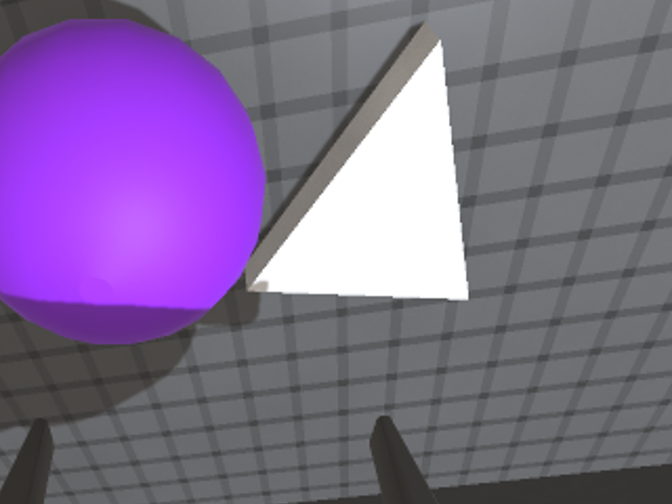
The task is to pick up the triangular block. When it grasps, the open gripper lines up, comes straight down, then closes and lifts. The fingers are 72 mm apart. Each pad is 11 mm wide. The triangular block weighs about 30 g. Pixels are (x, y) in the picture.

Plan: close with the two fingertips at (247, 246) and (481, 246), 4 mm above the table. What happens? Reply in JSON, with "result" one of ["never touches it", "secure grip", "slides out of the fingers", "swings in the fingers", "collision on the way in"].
{"result": "secure grip"}
